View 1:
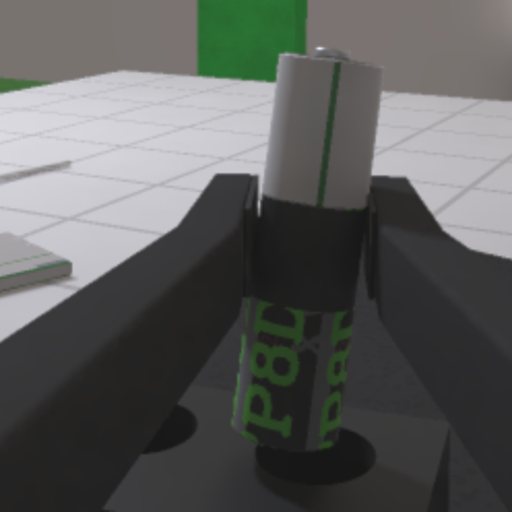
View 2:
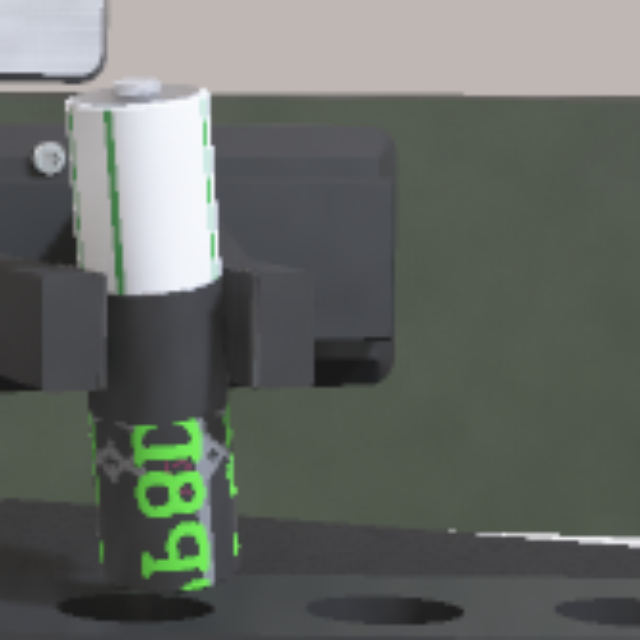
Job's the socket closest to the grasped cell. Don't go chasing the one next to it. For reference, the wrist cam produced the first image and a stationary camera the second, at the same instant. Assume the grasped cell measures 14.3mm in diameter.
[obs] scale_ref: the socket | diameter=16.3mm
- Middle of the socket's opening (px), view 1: [315, 452]
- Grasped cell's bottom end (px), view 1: [284, 431]
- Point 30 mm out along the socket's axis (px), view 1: [317, 233]
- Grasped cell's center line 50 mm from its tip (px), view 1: [332, 58]
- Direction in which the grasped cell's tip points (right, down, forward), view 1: [-0.13, 0.99, -0.05]
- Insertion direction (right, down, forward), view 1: [-0.01, 1.00, 0.07]
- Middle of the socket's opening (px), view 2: [134, 607]
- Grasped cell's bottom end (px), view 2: [170, 572]
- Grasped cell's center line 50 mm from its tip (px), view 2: [136, 94]
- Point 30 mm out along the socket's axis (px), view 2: [136, 315]
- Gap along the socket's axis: 3.3 mm
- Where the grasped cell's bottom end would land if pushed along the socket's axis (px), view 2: [170, 604]
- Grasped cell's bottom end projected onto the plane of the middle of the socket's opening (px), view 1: [284, 455]
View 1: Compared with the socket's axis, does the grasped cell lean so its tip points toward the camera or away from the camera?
Toward
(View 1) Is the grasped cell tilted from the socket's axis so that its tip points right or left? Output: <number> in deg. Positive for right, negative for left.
-7
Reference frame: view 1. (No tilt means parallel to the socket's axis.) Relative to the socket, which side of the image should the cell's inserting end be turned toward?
Right
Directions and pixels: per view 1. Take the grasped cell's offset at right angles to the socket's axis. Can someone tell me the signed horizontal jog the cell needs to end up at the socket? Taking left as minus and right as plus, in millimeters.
+4.1 mm
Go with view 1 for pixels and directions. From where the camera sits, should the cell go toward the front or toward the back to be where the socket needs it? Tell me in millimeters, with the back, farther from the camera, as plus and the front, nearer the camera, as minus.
+1.0 mm
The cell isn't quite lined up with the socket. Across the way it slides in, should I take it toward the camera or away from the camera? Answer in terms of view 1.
away
